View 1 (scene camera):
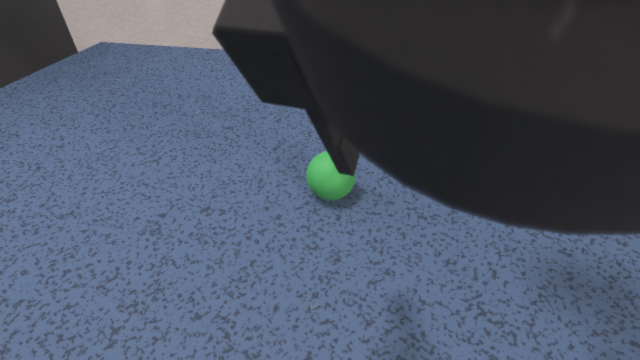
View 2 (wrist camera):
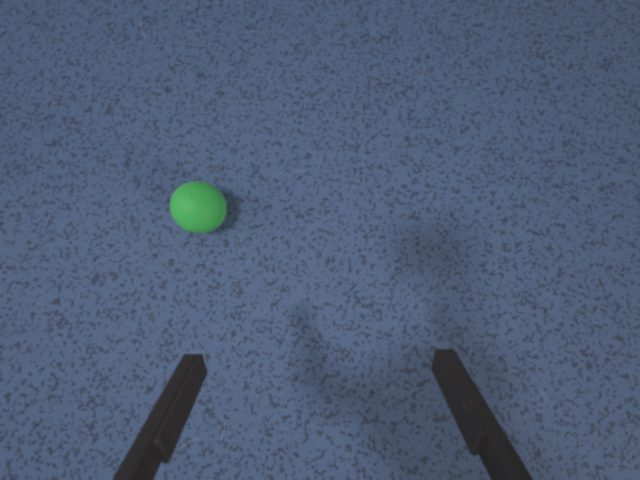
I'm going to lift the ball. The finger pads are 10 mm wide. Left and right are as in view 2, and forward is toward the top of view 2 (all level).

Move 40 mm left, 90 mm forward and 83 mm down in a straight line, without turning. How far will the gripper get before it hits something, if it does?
About 101 mm
